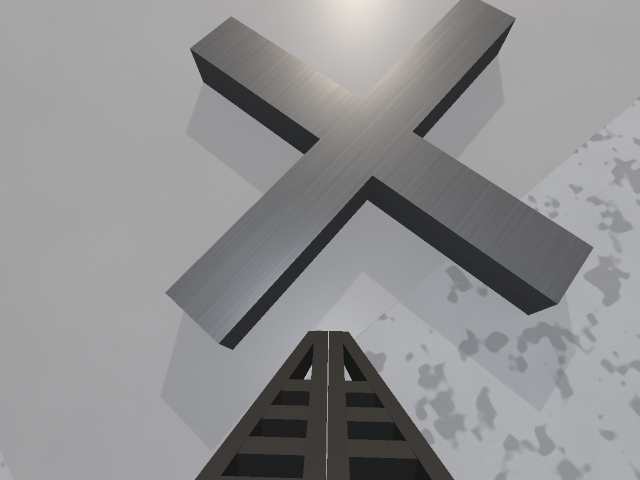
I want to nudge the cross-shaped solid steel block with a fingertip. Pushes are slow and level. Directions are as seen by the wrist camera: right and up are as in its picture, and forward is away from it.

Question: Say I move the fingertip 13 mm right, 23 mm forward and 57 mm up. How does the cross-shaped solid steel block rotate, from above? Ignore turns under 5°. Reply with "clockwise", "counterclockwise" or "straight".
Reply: straight
